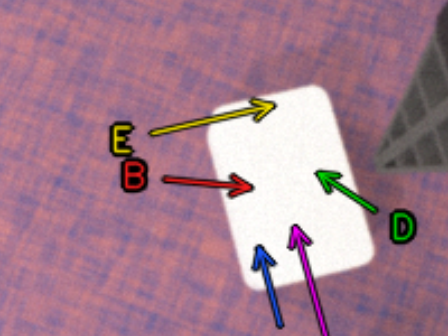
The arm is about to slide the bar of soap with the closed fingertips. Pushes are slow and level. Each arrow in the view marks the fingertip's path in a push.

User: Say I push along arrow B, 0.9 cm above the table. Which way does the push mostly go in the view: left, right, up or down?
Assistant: right

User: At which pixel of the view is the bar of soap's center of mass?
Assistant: (285, 189)

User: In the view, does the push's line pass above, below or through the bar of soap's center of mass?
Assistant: Through it

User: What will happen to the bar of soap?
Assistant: It slides along with almost no turn.
